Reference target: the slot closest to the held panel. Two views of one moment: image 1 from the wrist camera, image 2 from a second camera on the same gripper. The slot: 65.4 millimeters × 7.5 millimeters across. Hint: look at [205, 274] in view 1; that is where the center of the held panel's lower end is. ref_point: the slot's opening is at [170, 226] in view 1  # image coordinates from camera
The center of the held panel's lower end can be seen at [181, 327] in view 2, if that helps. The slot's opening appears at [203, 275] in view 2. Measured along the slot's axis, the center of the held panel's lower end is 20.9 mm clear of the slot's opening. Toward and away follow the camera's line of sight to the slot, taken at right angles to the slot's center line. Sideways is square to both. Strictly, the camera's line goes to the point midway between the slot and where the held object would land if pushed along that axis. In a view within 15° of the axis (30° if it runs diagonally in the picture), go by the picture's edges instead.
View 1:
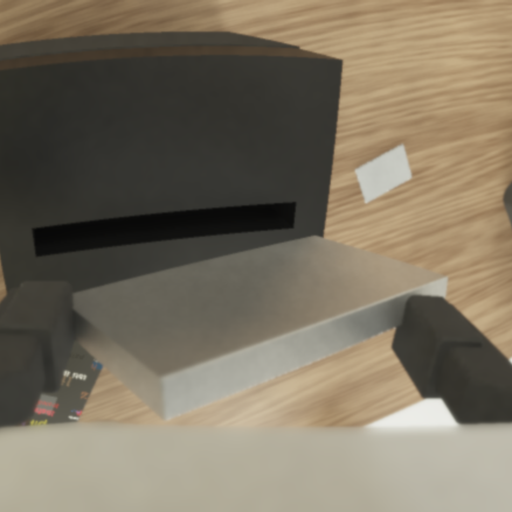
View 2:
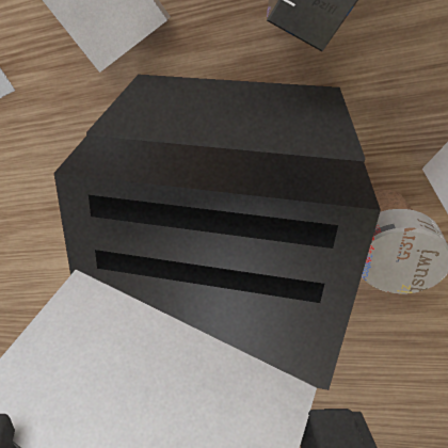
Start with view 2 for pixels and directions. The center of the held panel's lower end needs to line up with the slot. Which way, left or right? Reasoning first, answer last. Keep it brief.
Leading end at [181, 327], slot at [203, 275]
Gap along the axis ≈ 20.9 mm
Pushed straight in, it lands at [195, 267]
Its miss has a component of 9.4 px left
Scale that way ≈ 3.53 px/mm
Offset = 9.4 / 3.53 = 2.7 mm
Answer: Right
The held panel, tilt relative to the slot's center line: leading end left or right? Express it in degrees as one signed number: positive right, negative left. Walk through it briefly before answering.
Leading end at [181, 327]
20 mm back along its center line: [137, 405]
If it were straight, that would be at [162, 407]
The difference has a component of 26.3 px left
At about 4.81 px/mm, that's 26.3 / 4.81 = 5.5 mm
Its rear end leans asin(5.5 / 20) = 16° that way, so its leading end points right
Answer: 16
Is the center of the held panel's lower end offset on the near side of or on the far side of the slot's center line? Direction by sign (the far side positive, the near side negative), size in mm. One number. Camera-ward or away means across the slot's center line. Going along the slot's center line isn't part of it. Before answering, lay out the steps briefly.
View 2: leading end at [181, 327], slot at [203, 275]
View 1: leading end at [205, 274], slot at [170, 226]
Let g be the gap along the axis, d the offset away from view 2's camera, and s the offset to the right in view 2
s ≈ -2.7 mm
In view 2 it looks 13.2 mm out along the axis: 0.7 g + 0.71 d + 0.01 s = 13.2
In view 1 it looks 12.5 mm out along the axis: 0.45 g - 0.73 d - 0.51 s = 12.5
Solving: g = 21.1 mm, d = -2.2 mm
Answer: -2.2
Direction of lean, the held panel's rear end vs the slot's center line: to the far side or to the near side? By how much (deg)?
14° to the far side
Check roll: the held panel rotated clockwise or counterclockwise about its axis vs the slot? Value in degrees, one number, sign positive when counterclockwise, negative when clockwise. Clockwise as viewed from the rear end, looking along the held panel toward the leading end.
-1
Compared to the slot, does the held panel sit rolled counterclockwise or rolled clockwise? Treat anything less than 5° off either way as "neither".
neither
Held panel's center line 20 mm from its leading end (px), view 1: [266, 301]
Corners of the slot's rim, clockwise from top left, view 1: [31, 228], [296, 201], [293, 228], [35, 257]
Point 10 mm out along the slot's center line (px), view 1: [181, 243]
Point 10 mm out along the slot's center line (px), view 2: [198, 302]
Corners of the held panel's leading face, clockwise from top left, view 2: [76, 269], [316, 387], [312, 399], [80, 282]
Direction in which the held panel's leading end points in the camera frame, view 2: [0.49, -0.58, 0.65]
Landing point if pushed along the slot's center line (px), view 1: [180, 234]
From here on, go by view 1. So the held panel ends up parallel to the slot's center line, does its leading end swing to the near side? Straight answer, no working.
Yes
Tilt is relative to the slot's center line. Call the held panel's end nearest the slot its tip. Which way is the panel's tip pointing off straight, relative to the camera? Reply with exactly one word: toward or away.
away
